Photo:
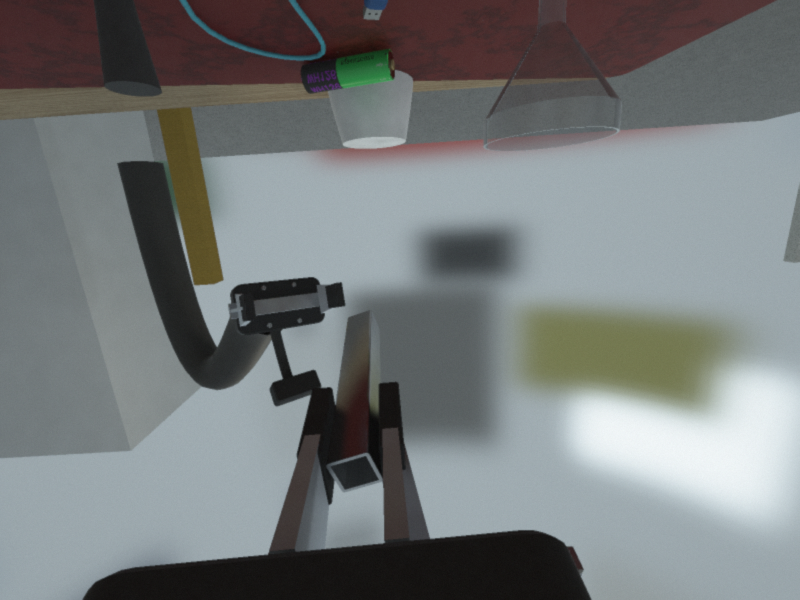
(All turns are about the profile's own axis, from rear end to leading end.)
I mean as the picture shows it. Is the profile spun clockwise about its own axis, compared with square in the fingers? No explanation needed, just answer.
no

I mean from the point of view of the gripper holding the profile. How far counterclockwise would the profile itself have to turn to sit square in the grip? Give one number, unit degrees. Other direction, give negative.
-16

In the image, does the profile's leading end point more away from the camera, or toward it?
away

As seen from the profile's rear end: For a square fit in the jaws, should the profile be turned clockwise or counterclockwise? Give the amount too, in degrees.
clockwise, 16°

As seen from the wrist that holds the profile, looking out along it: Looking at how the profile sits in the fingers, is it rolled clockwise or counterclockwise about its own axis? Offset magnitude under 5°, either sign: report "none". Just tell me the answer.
counterclockwise
